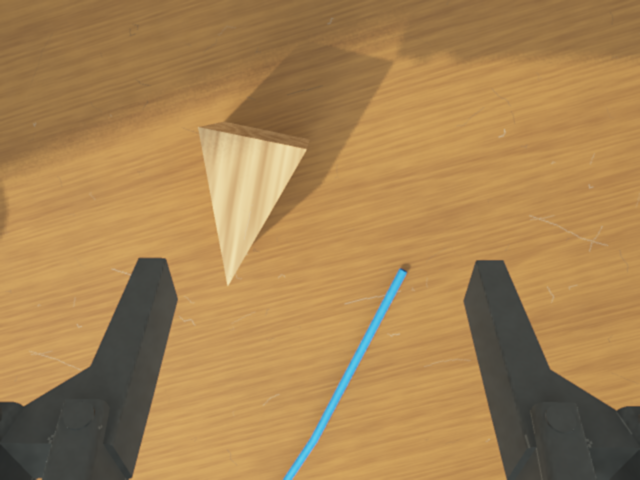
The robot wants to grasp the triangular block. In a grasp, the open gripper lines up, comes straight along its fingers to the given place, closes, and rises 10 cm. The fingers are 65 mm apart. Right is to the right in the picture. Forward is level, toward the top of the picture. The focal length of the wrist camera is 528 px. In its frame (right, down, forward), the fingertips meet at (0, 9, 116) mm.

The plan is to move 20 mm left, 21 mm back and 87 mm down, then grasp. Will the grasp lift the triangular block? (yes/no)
yes

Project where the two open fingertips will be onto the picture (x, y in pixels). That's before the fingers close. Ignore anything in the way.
(186, 256) and (353, 257)

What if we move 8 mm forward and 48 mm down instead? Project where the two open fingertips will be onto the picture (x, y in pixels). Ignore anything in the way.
(213, 202) and (428, 203)

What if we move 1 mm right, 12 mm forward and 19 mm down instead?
(192, 207) and (453, 209)
